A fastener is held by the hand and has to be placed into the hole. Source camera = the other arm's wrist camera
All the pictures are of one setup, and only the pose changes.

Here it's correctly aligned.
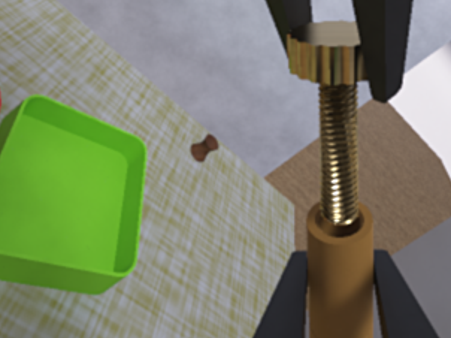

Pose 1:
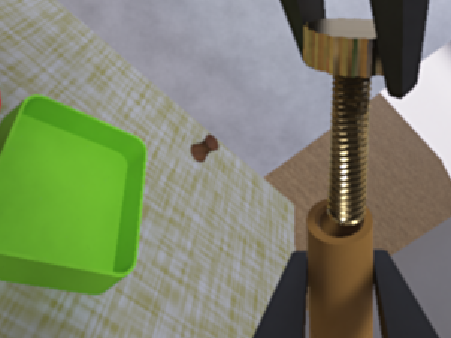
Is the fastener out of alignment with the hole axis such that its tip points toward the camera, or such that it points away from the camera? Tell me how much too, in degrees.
Toward, 2.6°
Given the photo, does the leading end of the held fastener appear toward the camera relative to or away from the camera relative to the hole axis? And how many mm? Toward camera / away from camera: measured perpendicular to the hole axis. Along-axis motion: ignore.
Toward, 1.5 mm
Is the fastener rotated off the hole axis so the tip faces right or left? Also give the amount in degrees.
Left, 2.8°
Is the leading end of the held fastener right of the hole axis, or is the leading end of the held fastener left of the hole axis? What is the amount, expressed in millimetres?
Right, 1.7 mm
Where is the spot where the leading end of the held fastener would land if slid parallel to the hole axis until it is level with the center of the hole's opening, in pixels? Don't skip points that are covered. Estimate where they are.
(346, 223)

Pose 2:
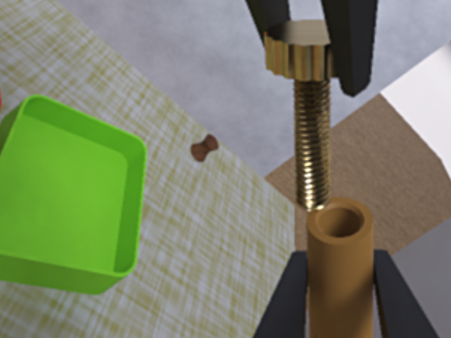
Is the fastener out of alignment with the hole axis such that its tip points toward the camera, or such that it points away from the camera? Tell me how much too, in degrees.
Away, 1.4°
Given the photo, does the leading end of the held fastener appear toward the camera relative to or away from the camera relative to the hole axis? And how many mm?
Away, 6.9 mm
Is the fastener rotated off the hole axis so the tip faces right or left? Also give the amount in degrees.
Left, 1.0°
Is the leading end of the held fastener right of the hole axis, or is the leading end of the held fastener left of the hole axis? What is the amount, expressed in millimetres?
Left, 7.1 mm
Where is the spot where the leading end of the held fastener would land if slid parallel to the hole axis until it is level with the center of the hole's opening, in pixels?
(312, 201)

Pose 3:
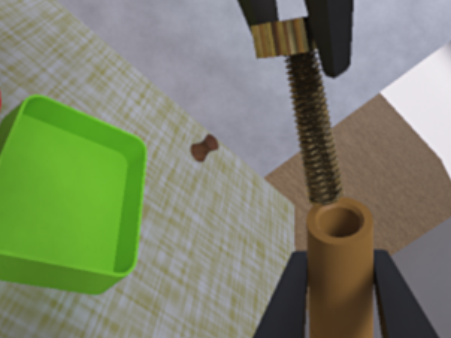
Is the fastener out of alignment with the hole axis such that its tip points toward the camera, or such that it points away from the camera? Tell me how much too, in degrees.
Toward, 12.7°
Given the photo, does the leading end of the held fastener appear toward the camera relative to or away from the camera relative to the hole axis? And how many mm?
Away, 2.9 mm
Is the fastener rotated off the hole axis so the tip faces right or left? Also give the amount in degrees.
Right, 9.7°
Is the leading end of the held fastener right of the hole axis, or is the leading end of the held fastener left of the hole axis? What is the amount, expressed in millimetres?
Left, 3.4 mm
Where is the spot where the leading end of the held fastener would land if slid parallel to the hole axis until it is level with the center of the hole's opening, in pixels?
(326, 210)

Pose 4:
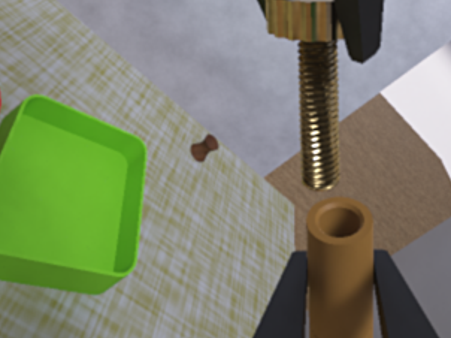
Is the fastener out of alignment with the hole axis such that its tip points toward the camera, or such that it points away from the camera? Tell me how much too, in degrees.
0.0°
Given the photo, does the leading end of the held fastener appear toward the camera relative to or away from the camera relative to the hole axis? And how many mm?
Toward, 0.8 mm
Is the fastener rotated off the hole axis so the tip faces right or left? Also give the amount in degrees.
0.0°
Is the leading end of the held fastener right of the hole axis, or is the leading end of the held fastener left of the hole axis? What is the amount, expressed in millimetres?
Left, 4.7 mm
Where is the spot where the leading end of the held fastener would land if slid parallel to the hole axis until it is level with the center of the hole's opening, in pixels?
(321, 221)

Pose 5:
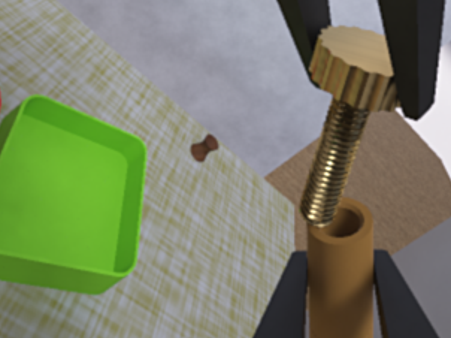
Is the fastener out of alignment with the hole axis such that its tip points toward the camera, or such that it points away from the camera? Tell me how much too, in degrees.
Away, 7.8°
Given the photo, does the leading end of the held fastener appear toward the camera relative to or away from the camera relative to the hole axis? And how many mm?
Away, 0.7 mm
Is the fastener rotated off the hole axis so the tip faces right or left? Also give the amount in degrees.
Left, 15.9°
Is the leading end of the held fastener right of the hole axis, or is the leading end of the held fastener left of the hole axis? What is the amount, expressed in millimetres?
Left, 6.0 mm
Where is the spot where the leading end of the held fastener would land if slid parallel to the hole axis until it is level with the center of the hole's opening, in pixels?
(316, 217)

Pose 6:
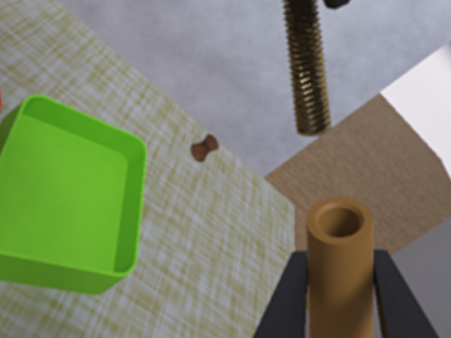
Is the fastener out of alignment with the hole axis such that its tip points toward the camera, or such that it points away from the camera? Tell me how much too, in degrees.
Toward, 4.7°
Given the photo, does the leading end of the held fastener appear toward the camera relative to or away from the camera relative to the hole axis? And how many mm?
Away, 7.3 mm
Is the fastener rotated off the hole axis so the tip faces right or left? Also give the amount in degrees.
Right, 5.2°
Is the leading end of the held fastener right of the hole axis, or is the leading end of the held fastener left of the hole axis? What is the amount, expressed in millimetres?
Left, 6.3 mm
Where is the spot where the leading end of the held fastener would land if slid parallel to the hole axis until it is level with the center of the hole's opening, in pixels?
(315, 200)

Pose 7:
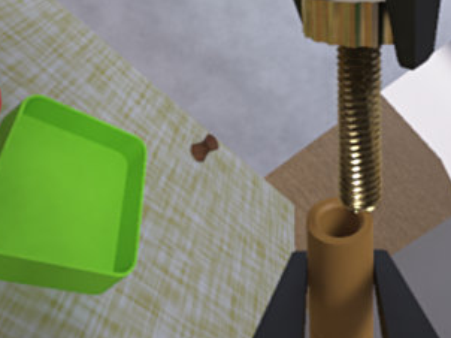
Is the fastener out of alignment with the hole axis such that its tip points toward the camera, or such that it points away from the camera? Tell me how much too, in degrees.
Toward, 0.2°
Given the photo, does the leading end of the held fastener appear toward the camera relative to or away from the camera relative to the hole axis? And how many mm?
Toward, 10.1 mm
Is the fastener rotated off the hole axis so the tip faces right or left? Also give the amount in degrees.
Right, 0.2°
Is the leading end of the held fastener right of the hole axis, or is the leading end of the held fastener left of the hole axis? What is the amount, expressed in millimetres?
Right, 4.9 mm
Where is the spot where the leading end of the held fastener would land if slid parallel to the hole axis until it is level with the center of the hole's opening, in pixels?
(360, 250)
